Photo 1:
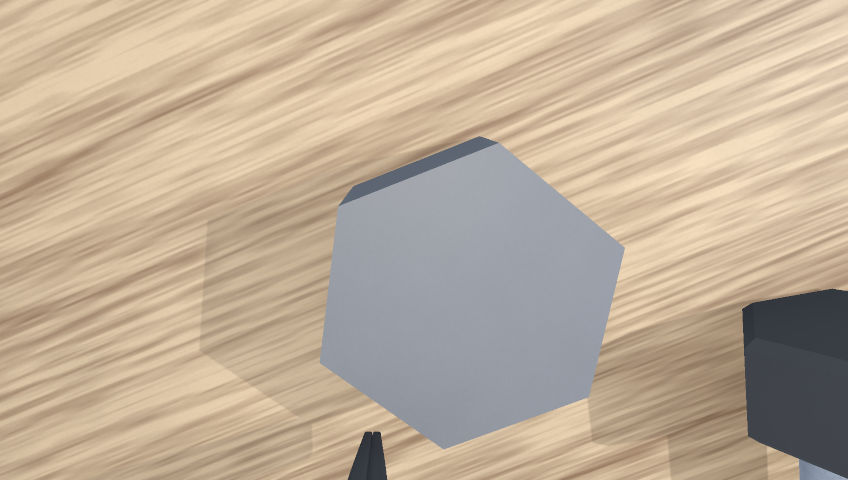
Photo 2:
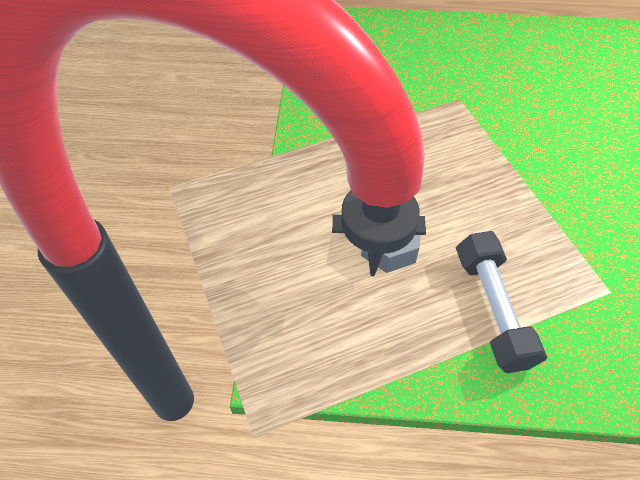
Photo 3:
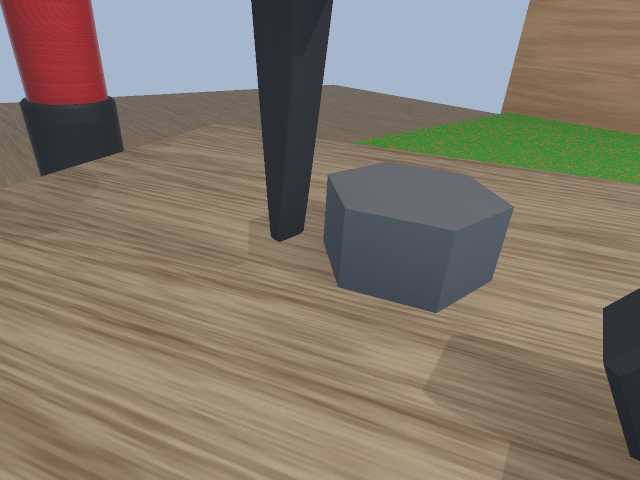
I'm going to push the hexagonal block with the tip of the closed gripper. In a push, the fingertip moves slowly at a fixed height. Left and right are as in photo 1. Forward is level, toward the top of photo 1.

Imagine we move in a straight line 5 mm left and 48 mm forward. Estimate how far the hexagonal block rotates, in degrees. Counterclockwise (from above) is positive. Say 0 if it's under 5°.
-26

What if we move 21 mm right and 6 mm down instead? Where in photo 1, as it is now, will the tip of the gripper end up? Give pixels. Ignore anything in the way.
[441, 437]
